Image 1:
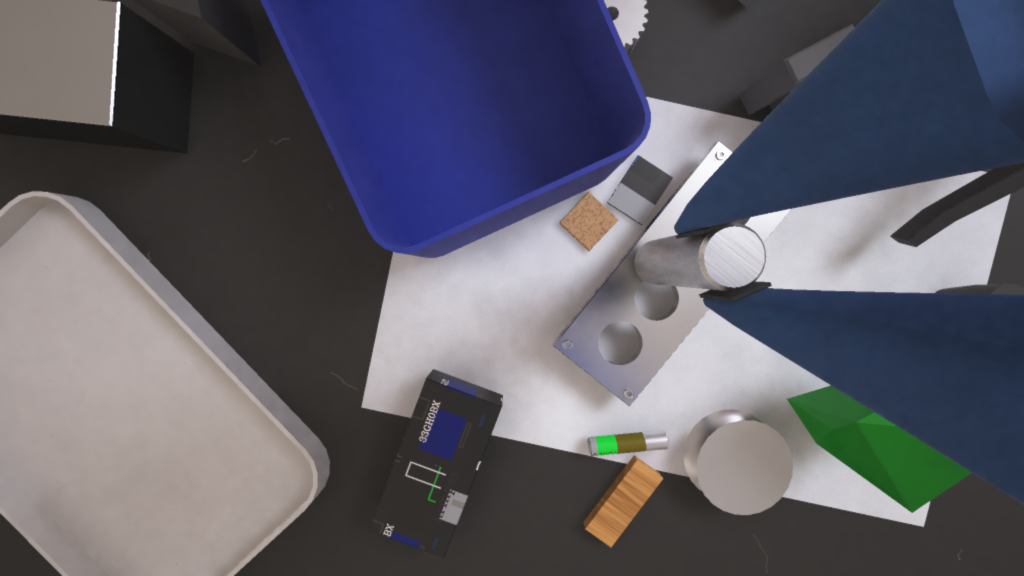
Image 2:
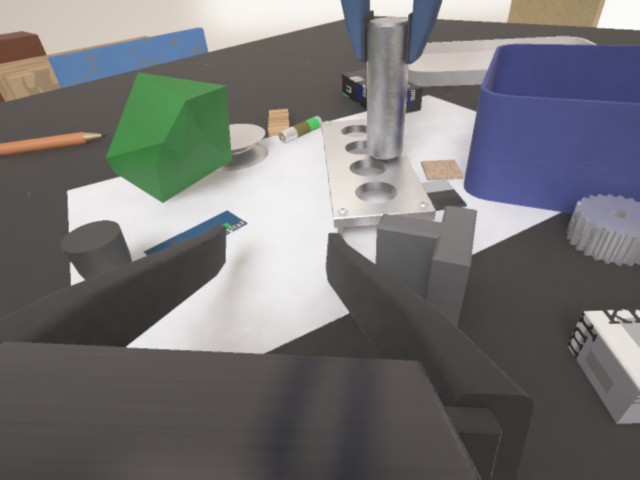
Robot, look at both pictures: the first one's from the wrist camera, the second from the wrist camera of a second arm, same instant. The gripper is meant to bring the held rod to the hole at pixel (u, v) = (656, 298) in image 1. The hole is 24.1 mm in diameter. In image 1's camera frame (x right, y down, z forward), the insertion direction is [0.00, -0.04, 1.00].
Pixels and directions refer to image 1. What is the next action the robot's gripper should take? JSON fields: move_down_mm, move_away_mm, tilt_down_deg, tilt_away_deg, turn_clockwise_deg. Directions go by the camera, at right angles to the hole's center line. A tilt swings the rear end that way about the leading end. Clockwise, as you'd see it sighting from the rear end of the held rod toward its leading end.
{"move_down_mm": 19.4, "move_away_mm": 2.4, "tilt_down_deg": 0, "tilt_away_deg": 0, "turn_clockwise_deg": 0}
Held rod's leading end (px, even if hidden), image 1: (655, 262)
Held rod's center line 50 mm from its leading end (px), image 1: (698, 259)
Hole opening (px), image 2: (361, 147)
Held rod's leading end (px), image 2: (384, 152)
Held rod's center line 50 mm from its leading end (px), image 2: (387, 73)
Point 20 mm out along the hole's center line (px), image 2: (361, 119)
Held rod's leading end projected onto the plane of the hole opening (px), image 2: (384, 154)
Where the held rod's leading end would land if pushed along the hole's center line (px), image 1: (654, 262)
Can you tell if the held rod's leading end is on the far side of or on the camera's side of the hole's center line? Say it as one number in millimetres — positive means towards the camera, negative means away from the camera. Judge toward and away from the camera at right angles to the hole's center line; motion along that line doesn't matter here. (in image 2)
12.2
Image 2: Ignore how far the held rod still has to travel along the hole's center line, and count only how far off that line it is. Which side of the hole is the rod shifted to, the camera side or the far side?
The camera side, 12.2 mm.
